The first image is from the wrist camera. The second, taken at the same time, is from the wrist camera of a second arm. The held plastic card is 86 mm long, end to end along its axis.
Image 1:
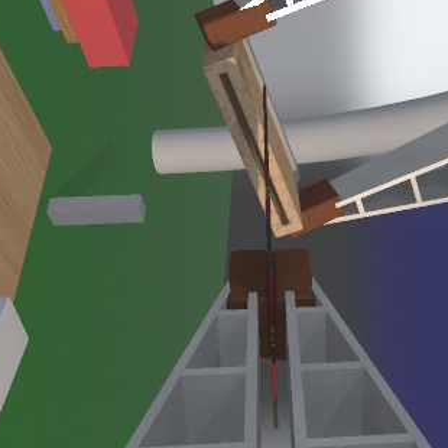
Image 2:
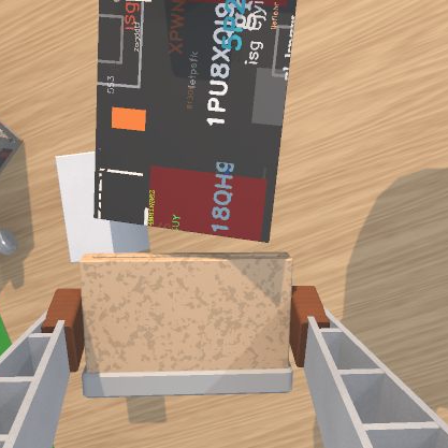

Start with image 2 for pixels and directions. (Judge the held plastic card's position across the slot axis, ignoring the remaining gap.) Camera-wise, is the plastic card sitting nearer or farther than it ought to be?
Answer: nearer
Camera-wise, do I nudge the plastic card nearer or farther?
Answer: farther
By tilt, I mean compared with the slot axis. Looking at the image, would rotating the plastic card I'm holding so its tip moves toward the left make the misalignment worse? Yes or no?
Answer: Yes
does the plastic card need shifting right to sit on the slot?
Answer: yes
